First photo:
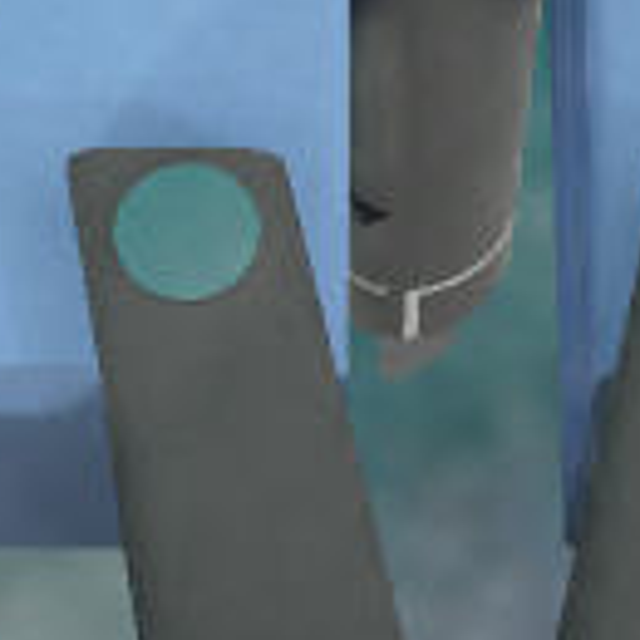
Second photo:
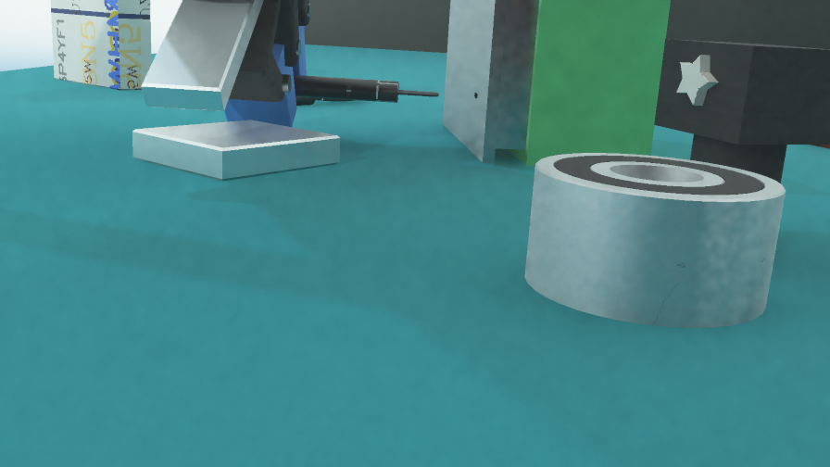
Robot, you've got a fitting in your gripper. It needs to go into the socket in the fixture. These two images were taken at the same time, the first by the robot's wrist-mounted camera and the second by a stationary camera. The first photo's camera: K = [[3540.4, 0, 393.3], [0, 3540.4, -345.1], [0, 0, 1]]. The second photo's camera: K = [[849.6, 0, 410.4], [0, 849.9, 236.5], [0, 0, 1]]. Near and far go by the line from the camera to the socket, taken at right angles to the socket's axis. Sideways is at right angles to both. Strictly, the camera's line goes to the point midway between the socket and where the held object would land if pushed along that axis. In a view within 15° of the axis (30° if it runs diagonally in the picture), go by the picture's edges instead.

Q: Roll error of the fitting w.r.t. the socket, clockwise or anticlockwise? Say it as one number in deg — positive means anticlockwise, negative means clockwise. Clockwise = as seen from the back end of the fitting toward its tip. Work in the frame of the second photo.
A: -2
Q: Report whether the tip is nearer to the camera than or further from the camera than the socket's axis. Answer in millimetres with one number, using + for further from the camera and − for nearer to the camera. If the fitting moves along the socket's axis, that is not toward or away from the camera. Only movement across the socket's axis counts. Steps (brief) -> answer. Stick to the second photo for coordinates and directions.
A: The second photo: tip at (438, 94), socket at (475, 95)
The first photo: tip at (416, 361), socket at (309, 520)
Let g be the gap along the axis, d the offset away from the second photo's camera, and s the offset downward in the second photo
s ≈ 0.3 mm
In the second photo it looks 10.6 mm out along the axis: 0.98 g + 0.18 d = 10.6
In the first photo it looks 8.3 mm across the axis (right is positive): 0.99 d - 0.13 s = 8.3
Solving: g = 9.3 mm, d = 8.4 mm
Final answer: 8.4
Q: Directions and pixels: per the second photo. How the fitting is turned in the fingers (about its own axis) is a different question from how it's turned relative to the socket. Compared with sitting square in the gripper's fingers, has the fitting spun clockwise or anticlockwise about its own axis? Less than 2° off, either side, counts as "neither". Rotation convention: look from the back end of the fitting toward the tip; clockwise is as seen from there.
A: Anticlockwise
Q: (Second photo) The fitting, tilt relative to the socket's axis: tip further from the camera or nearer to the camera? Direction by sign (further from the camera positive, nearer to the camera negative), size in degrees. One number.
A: -9
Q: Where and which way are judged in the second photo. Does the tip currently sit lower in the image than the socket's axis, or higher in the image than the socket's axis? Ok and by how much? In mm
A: Lower, 0.3 mm
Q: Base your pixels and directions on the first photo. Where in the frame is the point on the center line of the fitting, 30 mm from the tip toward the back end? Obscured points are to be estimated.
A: (436, 103)
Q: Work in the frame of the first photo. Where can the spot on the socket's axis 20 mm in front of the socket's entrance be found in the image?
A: (250, 418)
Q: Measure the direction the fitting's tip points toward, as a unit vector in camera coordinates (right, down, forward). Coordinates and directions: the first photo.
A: [-0.02, 0.53, 0.85]
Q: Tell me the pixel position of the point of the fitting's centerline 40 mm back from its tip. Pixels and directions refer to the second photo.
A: (300, 85)
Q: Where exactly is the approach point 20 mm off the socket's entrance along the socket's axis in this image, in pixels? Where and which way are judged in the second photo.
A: (404, 92)
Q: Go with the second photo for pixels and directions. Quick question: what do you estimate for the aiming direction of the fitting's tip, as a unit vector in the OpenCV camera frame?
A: [1.00, 0.07, -0.04]
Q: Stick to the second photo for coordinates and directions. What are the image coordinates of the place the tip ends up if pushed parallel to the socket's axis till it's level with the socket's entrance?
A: (470, 96)
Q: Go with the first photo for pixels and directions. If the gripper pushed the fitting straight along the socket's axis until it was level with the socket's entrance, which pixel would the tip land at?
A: (436, 410)
